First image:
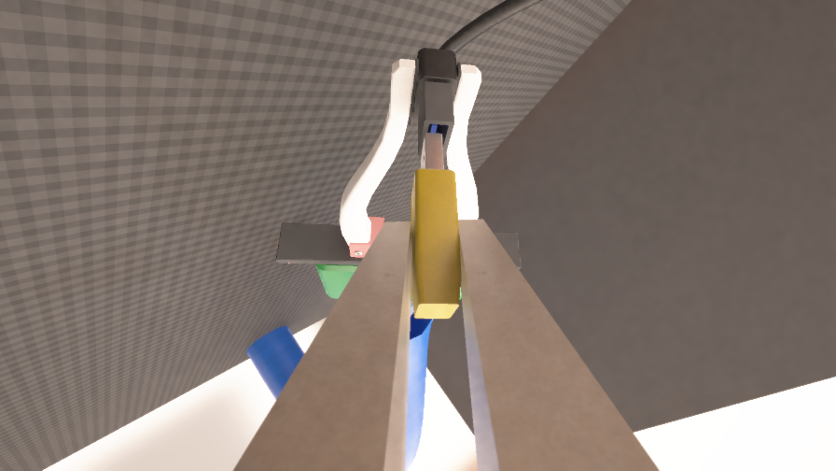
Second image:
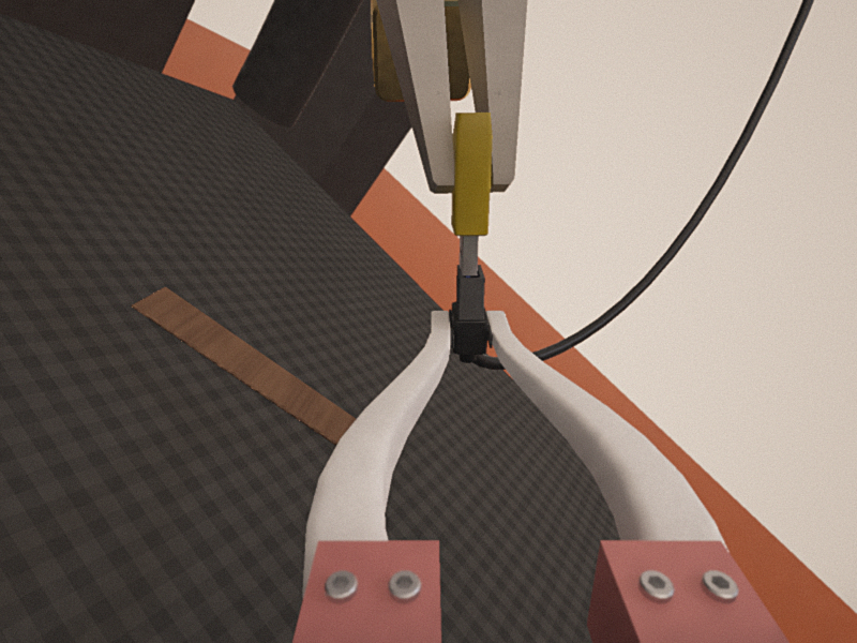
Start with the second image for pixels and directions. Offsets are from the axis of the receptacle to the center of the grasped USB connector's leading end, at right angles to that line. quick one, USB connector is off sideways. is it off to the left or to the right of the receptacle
to the left

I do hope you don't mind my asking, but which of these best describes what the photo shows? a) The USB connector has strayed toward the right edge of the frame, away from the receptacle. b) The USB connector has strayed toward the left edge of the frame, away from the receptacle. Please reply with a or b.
b

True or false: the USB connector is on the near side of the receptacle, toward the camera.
True
